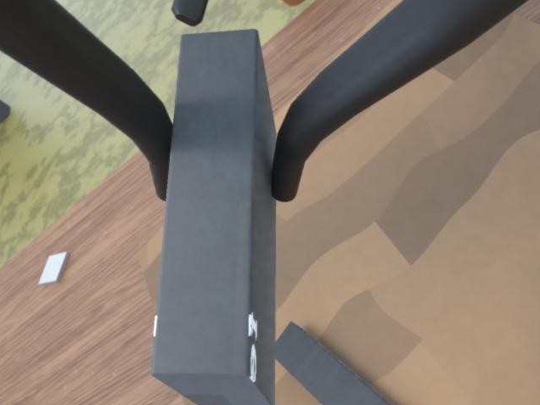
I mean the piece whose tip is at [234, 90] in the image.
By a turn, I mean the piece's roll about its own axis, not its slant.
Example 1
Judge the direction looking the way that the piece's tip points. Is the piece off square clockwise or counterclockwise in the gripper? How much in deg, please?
counterclockwise, 10 degrees

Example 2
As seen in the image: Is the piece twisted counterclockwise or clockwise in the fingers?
counterclockwise

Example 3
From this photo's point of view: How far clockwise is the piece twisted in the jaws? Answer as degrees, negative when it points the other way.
-10
